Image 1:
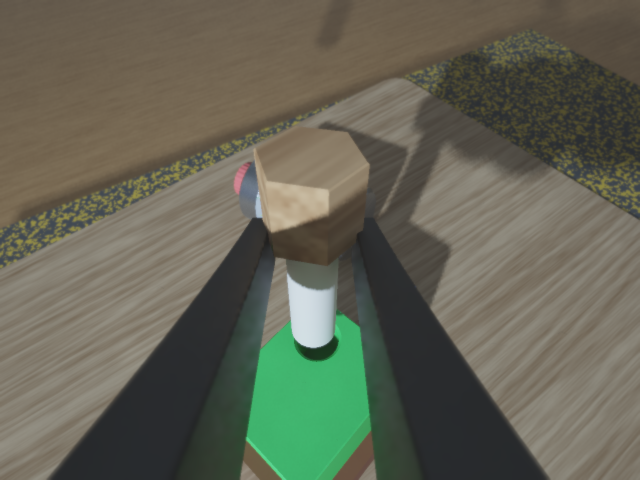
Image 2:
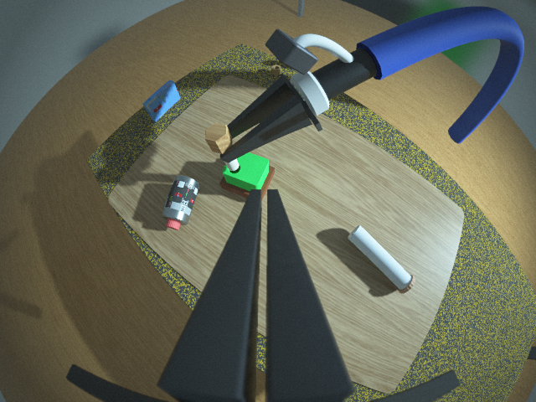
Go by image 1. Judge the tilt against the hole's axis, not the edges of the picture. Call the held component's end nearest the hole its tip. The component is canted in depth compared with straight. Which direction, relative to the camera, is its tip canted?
Toward the camera
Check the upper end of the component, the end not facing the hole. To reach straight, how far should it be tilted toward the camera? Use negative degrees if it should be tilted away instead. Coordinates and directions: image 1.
6°
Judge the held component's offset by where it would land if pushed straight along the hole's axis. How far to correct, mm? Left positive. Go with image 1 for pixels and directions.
-0.9 mm
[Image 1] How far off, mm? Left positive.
0.9 mm
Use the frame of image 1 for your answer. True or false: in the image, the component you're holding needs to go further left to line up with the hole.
False
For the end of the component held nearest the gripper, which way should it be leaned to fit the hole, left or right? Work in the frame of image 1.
left
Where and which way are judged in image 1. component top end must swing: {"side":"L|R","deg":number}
{"side":"L","deg":4}
